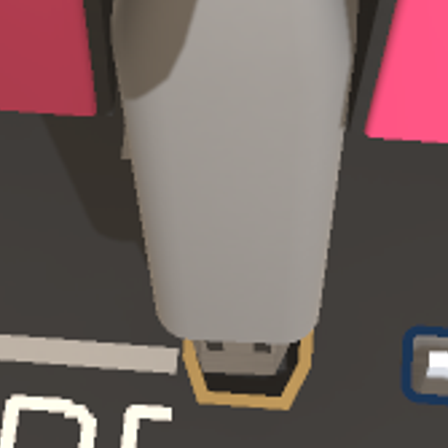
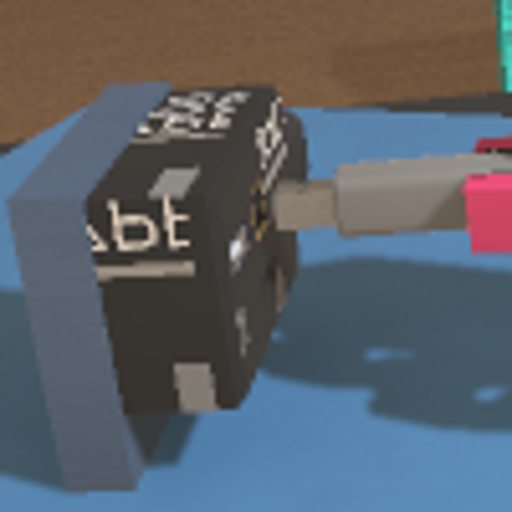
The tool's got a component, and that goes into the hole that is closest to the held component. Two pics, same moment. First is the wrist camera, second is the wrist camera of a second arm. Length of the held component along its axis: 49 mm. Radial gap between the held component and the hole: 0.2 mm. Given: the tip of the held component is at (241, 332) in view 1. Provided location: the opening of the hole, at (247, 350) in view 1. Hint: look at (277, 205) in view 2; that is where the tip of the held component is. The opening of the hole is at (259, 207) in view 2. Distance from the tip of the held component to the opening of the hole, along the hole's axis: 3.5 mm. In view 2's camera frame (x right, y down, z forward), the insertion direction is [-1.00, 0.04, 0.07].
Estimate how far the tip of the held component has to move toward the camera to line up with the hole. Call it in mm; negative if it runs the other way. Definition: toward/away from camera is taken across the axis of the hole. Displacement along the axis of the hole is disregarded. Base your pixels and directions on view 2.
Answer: 1
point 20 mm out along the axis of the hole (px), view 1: (252, 229)
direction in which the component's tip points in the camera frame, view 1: [-0.02, 0.32, 0.95]
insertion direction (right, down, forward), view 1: [-0.04, 0.34, 0.94]
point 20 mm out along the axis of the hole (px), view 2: (361, 202)
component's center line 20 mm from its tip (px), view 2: (380, 197)
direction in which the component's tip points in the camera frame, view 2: [-1.00, 0.07, 0.06]
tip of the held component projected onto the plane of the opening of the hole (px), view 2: (259, 206)
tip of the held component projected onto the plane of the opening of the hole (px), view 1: (240, 349)
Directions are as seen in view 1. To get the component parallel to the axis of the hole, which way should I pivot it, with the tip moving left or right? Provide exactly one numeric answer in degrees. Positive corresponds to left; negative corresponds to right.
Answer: 1
